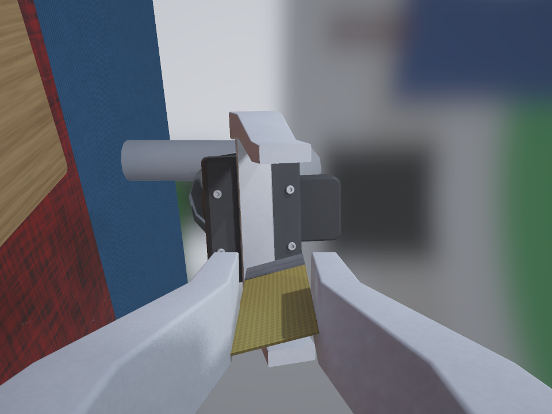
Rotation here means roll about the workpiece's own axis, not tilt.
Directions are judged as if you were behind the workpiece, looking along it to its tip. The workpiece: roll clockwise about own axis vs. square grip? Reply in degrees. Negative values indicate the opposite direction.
-16

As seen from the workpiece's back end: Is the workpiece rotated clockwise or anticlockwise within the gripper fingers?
Anticlockwise
